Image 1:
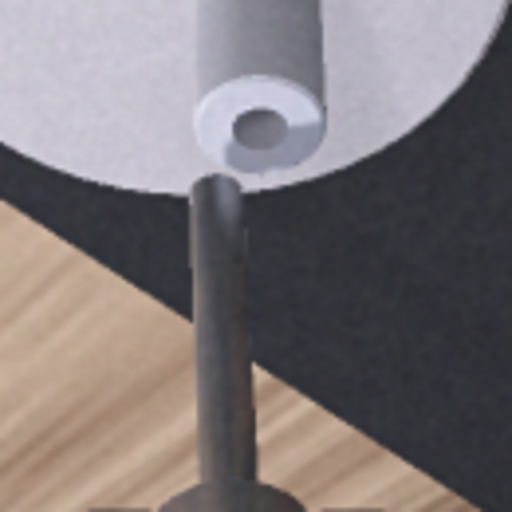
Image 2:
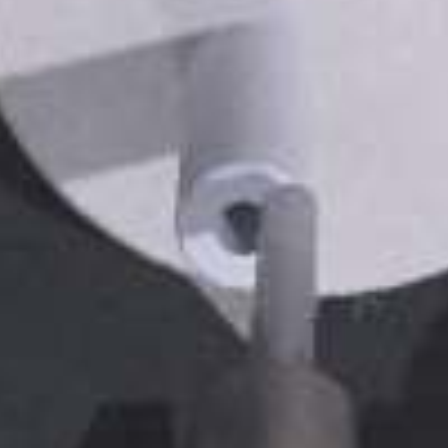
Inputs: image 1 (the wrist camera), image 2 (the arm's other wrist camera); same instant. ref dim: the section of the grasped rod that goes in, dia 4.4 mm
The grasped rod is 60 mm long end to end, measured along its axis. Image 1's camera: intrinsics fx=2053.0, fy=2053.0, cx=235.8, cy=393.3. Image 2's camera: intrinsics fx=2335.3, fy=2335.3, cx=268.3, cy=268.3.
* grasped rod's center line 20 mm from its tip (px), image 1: [224, 376]
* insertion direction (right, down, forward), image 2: [0.00, -0.45, 0.89]
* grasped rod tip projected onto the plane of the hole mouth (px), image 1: [216, 160]
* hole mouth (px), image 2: [243, 228]
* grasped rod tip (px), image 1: [216, 193]
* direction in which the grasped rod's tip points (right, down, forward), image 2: [0.04, -0.45, 0.89]
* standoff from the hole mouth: 3.9 mm
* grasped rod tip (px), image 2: [290, 209]

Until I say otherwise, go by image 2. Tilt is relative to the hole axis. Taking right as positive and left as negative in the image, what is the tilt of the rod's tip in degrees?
2°

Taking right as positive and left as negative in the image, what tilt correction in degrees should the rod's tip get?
-2°
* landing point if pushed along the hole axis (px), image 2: [289, 188]
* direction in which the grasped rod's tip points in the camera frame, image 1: [-0.04, -0.76, 0.65]
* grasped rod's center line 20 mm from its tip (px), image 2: [282, 332]
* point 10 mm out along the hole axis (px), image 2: [242, 286]

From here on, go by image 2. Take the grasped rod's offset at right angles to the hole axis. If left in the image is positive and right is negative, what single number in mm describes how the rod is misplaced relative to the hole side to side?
-3.6 mm

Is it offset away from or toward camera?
Toward
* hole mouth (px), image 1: [260, 129]
